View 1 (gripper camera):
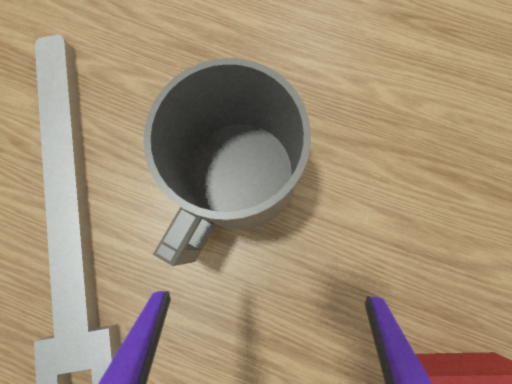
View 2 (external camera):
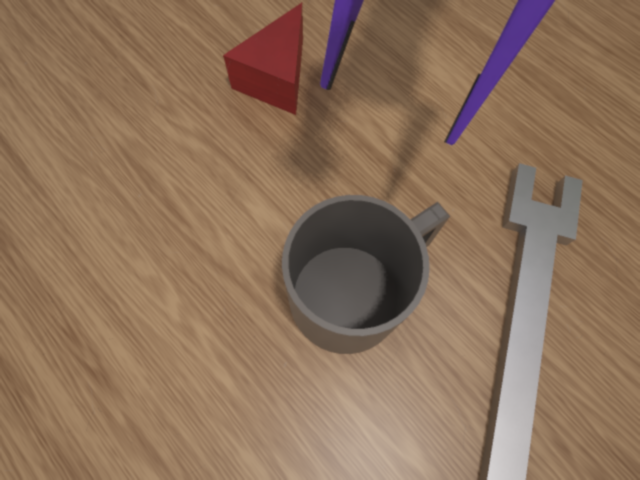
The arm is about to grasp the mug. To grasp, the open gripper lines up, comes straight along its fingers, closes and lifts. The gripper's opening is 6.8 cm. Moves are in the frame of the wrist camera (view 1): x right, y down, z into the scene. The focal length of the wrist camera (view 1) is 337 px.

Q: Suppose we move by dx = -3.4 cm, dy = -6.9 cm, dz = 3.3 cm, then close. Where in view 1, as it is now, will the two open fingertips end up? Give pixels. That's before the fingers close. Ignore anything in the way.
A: (112, 118) and (263, 119)

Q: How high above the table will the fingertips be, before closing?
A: 10.0 cm

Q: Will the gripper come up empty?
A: Yes
